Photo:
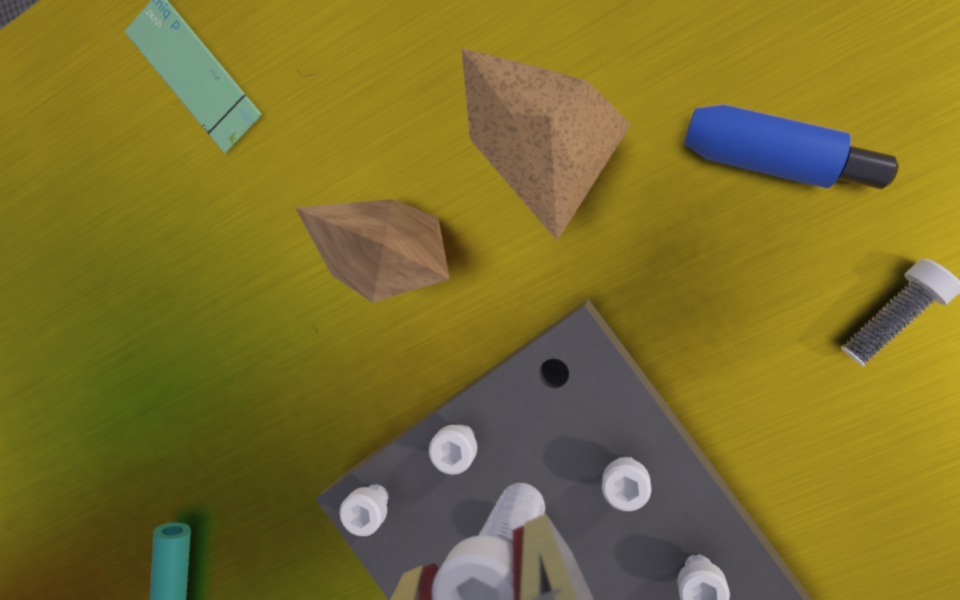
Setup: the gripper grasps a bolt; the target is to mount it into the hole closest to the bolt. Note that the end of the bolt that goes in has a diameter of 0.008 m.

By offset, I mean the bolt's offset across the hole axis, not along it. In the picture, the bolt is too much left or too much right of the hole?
Too much right
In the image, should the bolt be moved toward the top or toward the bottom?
Top
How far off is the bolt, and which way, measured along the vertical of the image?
6.2 mm toward the bottom
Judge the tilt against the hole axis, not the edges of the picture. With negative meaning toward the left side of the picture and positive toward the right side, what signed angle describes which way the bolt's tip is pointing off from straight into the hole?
+3°
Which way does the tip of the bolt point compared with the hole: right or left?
Right
